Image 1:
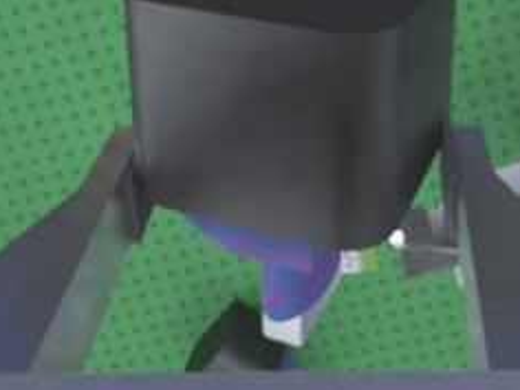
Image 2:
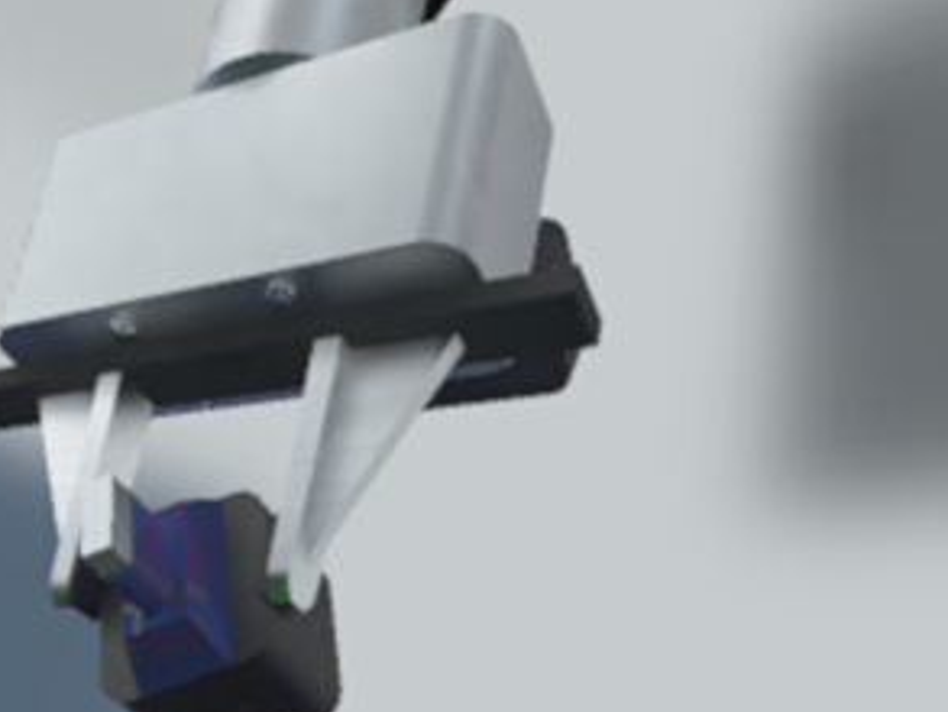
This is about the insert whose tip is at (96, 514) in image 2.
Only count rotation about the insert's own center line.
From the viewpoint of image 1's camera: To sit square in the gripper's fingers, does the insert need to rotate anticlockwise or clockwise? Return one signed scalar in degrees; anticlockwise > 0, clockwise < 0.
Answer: 19

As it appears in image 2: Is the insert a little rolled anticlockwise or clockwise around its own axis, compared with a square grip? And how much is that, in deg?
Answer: 19 deg anticlockwise

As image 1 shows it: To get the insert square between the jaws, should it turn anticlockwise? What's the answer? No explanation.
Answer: Yes

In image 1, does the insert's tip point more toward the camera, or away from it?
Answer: Away

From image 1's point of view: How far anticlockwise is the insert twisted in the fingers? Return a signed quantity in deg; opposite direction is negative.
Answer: -19
